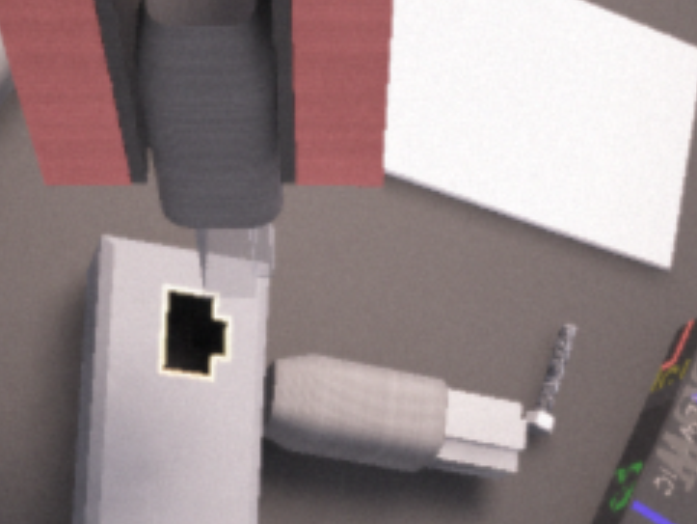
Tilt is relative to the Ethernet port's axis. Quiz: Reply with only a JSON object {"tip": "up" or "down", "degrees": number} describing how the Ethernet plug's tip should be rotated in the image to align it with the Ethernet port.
{"tip": "up", "degrees": 15.7}
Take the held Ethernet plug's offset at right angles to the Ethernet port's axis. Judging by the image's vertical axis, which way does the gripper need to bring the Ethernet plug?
Down
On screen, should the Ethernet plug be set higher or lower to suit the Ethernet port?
lower
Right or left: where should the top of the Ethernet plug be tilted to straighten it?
right
